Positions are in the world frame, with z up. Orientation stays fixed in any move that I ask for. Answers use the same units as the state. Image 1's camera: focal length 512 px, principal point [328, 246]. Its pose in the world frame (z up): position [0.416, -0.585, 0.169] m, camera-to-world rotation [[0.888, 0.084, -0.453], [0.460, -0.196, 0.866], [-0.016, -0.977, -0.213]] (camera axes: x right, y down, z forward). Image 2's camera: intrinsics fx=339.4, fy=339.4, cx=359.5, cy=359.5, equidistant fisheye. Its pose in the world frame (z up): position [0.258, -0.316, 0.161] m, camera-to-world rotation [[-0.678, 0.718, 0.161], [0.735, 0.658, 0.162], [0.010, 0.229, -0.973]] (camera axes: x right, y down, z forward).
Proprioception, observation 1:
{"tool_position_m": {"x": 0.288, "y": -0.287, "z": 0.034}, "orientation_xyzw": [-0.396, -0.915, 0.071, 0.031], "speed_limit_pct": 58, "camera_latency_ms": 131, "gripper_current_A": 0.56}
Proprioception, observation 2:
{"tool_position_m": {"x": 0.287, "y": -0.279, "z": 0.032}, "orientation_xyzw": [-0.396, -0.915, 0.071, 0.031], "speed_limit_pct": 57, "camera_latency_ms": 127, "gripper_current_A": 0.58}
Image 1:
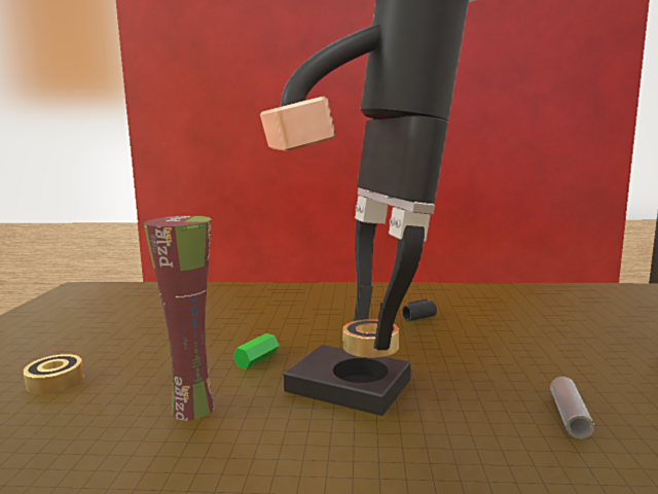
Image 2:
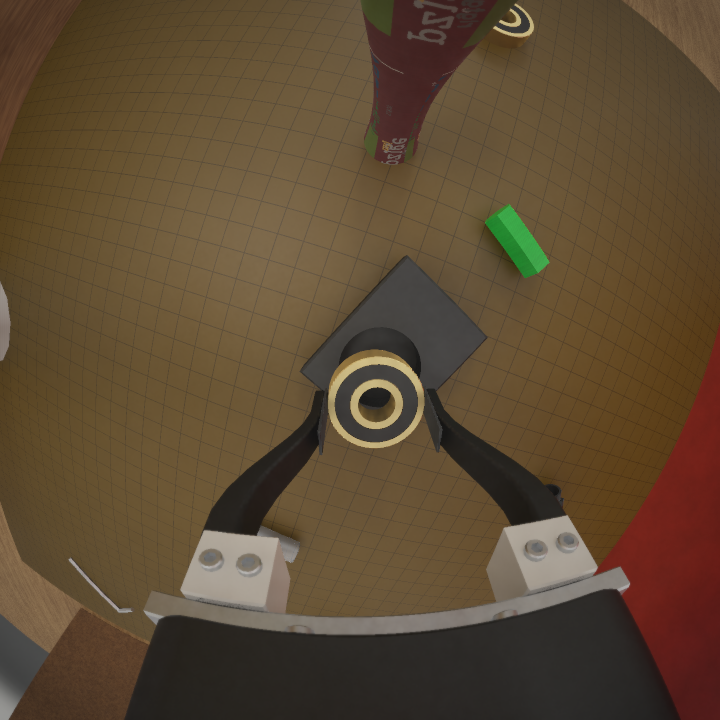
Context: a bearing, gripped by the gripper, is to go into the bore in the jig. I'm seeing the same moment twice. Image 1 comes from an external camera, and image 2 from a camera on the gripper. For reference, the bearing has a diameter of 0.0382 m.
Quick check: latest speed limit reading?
57%

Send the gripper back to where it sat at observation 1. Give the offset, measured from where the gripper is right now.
{"x": 0.001, "y": -0.008, "z": 0.002}
